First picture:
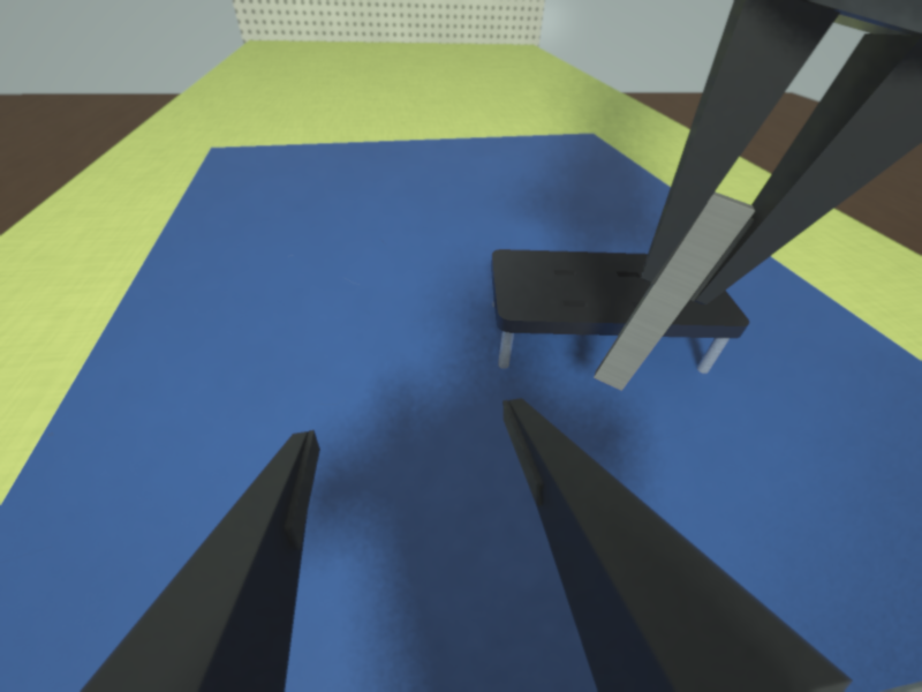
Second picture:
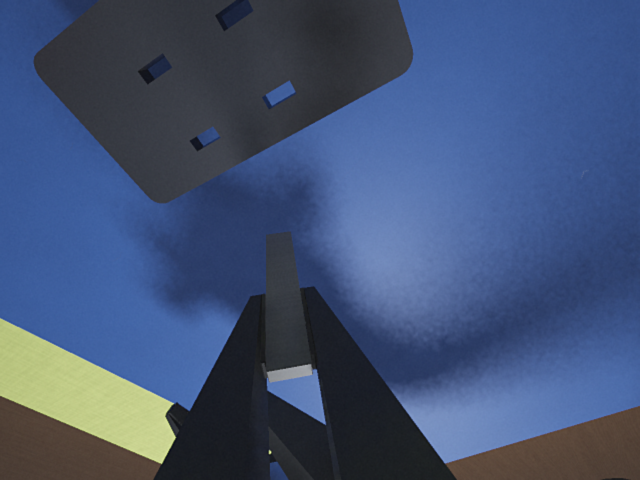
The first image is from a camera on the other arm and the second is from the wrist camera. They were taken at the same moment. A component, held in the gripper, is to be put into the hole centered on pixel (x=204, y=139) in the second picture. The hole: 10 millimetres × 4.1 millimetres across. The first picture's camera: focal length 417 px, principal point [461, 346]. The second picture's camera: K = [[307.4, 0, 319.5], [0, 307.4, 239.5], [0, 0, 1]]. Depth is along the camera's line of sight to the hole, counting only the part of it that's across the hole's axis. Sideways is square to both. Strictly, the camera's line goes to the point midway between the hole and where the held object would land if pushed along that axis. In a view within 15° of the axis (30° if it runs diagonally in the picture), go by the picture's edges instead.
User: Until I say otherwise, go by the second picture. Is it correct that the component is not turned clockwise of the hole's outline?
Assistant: No

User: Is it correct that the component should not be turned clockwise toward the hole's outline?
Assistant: Yes

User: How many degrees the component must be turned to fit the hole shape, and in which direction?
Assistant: 24° counterclockwise

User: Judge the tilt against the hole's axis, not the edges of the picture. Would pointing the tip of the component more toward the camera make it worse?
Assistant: No

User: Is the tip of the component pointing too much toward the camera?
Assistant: No

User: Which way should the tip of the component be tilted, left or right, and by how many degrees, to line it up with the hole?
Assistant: Right, 5 degrees

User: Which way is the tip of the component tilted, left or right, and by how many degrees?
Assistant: Left, 5 degrees

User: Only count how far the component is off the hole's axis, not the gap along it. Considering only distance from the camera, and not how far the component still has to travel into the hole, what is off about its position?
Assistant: It is too far from the camera

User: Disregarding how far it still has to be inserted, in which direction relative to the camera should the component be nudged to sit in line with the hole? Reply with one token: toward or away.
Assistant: toward

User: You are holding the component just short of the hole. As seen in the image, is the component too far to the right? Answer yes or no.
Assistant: Yes

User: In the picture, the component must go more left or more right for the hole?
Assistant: More left
